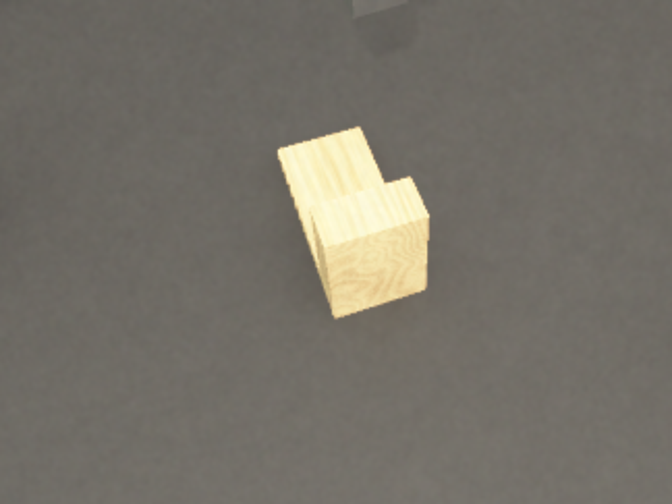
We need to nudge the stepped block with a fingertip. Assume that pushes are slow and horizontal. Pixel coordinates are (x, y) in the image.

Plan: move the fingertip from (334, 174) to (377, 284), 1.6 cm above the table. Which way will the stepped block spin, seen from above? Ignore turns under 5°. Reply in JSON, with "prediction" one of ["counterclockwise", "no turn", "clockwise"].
{"prediction": "no turn"}
